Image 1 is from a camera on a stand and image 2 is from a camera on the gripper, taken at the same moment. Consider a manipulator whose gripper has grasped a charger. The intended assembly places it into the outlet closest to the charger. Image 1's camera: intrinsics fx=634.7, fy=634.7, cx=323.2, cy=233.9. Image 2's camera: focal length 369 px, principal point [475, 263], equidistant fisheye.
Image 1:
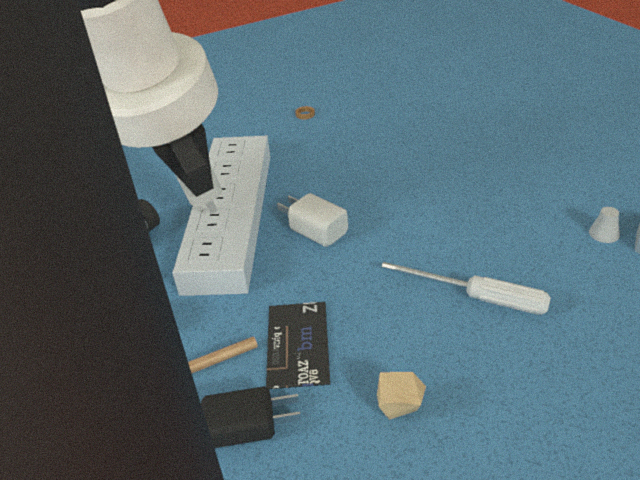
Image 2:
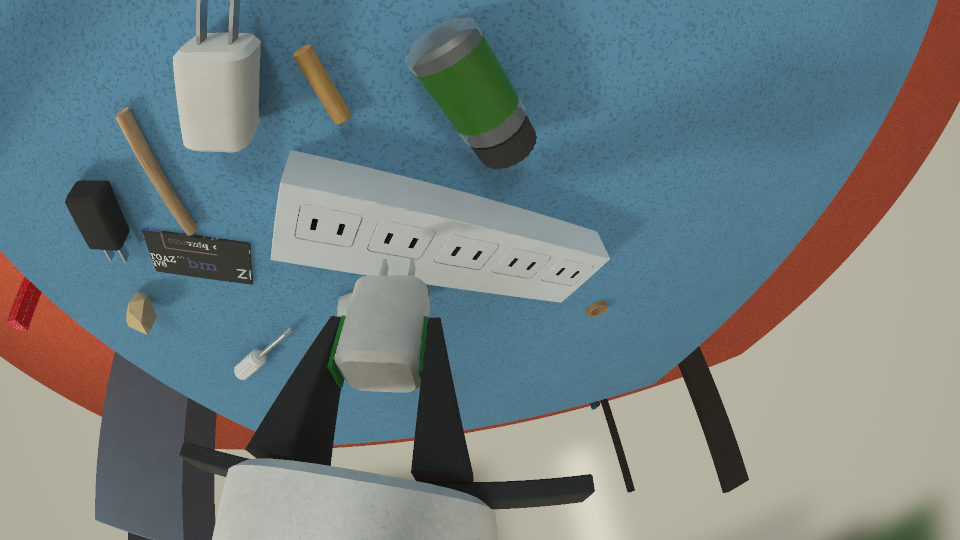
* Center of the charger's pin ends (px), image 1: [211, 207]
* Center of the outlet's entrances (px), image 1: [213, 219]
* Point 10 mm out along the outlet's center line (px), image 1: [211, 209]
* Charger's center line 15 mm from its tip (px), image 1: [205, 194]
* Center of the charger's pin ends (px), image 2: [399, 263]
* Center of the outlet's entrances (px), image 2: [401, 240]
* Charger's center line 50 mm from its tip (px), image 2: [382, 354]
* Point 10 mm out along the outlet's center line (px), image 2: [402, 257]
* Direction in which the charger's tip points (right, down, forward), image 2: [-0.01, -0.66, 0.75]
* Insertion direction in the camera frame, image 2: [-0.18, -0.79, 0.59]
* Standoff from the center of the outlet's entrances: 13 mm
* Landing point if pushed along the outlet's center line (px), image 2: [398, 241]
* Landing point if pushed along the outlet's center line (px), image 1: [214, 220]

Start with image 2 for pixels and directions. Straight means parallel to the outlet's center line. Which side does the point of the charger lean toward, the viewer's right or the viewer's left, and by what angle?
The viewer's right, 11°

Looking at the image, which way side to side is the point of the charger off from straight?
Right

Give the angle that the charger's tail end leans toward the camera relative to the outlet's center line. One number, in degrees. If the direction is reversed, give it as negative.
11

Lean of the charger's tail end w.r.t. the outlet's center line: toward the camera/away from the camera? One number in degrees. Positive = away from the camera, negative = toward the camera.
-11

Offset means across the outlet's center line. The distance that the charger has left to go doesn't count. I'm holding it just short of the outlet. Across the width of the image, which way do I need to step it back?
To the right.

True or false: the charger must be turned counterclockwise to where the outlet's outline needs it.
False

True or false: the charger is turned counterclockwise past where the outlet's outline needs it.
True

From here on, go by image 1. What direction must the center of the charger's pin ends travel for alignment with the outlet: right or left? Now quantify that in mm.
Left, 1 mm

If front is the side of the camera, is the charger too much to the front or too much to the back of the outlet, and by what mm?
Too much to the front, 1 mm.

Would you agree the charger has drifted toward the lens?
Yes
